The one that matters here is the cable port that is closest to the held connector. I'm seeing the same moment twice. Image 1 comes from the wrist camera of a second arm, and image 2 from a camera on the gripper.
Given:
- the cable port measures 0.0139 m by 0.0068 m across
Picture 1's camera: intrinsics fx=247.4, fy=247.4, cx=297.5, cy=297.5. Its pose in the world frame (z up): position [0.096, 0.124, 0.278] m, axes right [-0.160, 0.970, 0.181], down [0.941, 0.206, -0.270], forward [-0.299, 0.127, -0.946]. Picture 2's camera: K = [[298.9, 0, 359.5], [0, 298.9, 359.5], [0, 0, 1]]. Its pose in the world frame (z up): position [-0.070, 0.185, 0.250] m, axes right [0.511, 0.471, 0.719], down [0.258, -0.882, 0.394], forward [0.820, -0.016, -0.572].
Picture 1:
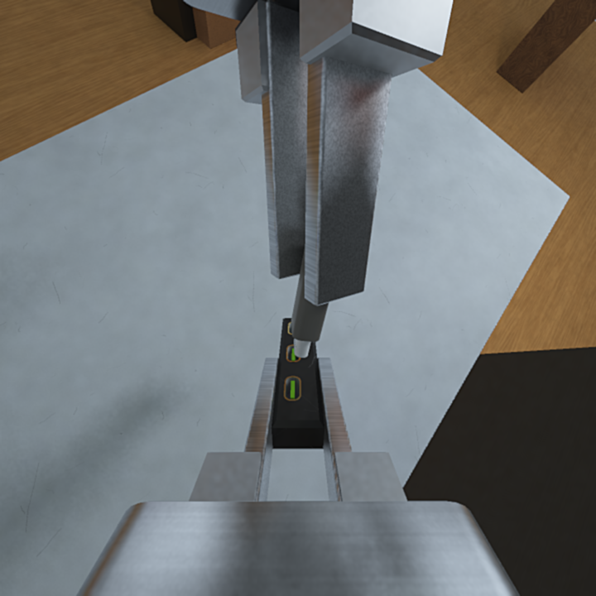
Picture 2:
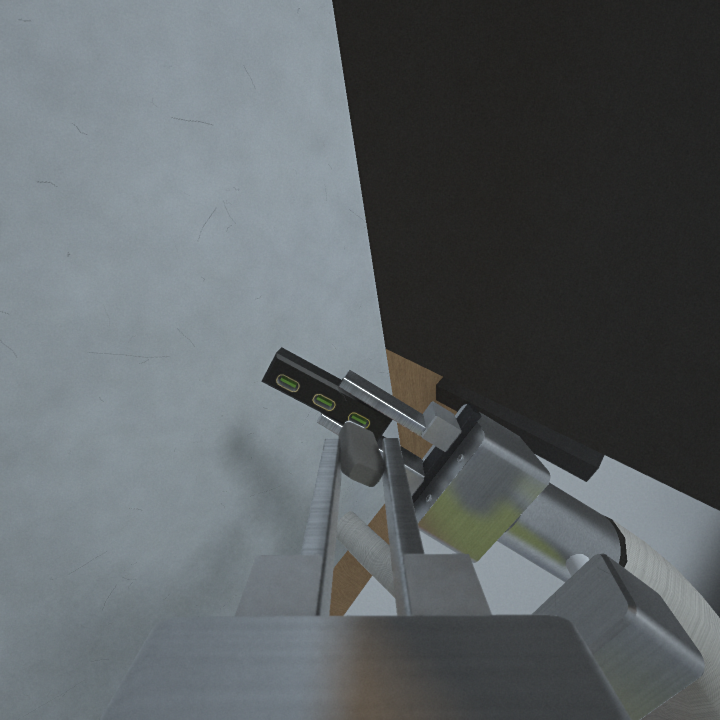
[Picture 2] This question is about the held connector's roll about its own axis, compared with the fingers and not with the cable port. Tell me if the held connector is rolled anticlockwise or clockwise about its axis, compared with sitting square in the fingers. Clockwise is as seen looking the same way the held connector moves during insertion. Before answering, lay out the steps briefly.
Across its tip, its midline runs from (344, 423) to (364, 432)
Square in the fingers, that would run from (343, 428) to (365, 427)
So it's rolled about 28° clockwise
Answer: Clockwise
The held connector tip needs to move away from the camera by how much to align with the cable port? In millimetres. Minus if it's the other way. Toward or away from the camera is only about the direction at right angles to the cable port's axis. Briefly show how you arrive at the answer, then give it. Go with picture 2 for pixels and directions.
Picture 2: tip at (354, 428), cable port at (358, 420)
Picture 1: tip at (300, 348), cable port at (292, 387)
Let g be the gap along the axis, d the offset away from picture 2's camera, and s the offset to the right in picture 2
s ≈ -2.6 mm
In picture 2 it looks 4.3 mm out along the axis: 0.47 g + 0.88 d + 0.01 s = 4.3
In picture 1 it looks 17.3 mm out along the axis: 0.69 g - 0.33 d - 0.64 s = 17.3
Solving: g = 19.9 mm, d = -5.7 mm
Answer: +5.7
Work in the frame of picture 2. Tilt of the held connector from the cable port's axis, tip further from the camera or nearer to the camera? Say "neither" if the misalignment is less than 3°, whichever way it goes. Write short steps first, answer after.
Tip at (354, 428)
50 mm back along its center line: (364, 472)
If it were straight, that would be at (352, 487)
The difference has a component of 13.4 px nearer to the camera
At about 1.96 px/mm, that's 13.4 / 1.96 = 6.8 mm
Its rear end leans asin(6.8 / 50) = 8° that way, so its tip points further from the camera
Answer: Further
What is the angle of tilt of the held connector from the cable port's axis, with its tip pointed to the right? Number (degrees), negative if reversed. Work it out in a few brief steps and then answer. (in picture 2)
Tip at (354, 428)
50 mm back along its center line: (364, 472)
If it were straight, that would be at (352, 487)
The difference has a component of 11.6 px to the right
At about 2.34 px/mm, that's 11.6 / 2.34 = 5.0 mm
Its rear end leans asin(5.0 / 50) = 6° that way, so its tip points to the left
Answer: -6
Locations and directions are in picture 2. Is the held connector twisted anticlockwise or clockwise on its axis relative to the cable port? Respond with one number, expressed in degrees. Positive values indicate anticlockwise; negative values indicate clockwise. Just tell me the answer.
+3
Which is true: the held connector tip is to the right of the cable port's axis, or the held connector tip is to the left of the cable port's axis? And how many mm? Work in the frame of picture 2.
2.6 mm left
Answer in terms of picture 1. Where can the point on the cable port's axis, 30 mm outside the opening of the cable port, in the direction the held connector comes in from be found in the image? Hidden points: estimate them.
(291, 336)
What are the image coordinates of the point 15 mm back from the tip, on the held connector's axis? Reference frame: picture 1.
(306, 321)
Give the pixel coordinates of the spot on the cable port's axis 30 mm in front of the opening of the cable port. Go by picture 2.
(358, 446)
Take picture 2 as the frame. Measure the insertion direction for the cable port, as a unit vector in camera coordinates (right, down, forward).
[0.00, -0.29, 0.96]
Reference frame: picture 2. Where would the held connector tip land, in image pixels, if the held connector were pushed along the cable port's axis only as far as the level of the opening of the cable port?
(355, 412)
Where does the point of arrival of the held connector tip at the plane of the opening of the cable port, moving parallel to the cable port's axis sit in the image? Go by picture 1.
(300, 380)
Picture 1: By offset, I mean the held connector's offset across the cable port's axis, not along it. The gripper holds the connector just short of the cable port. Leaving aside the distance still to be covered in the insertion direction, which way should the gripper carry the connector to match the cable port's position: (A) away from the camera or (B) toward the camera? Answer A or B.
B
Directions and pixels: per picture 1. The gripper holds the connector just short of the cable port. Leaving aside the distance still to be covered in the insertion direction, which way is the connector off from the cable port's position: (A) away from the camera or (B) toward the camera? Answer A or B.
A
